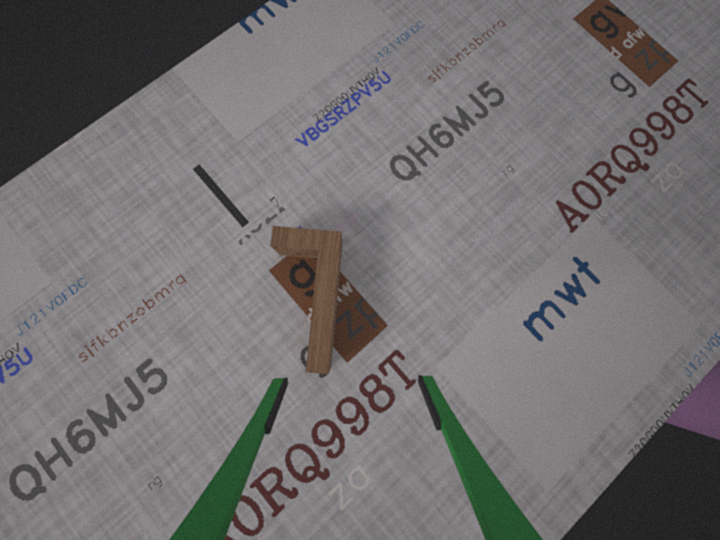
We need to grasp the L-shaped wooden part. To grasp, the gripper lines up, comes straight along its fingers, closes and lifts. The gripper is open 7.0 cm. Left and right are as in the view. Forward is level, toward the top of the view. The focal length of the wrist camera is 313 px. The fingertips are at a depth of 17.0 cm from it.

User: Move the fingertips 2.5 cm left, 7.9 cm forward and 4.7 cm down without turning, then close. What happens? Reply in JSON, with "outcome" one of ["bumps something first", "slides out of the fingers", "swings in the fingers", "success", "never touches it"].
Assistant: {"outcome": "never touches it"}
